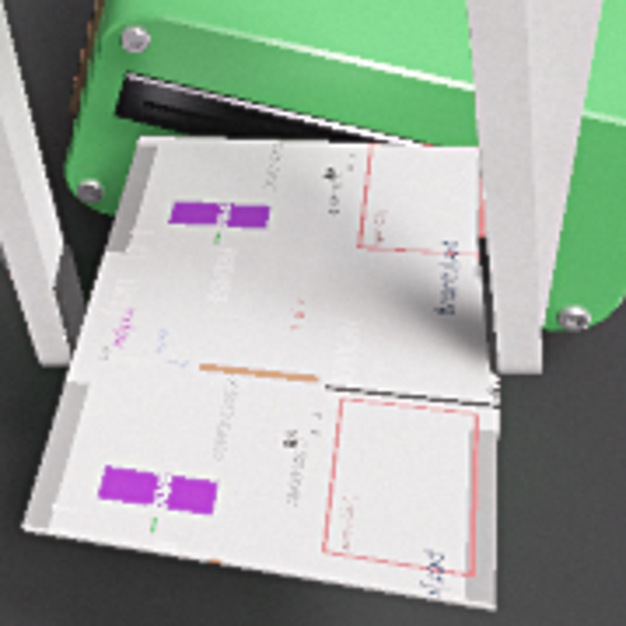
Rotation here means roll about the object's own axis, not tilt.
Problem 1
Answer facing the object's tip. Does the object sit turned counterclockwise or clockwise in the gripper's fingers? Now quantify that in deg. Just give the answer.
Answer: 4° counterclockwise
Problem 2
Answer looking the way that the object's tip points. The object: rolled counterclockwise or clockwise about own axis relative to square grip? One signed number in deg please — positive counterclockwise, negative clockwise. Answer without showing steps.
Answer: -4
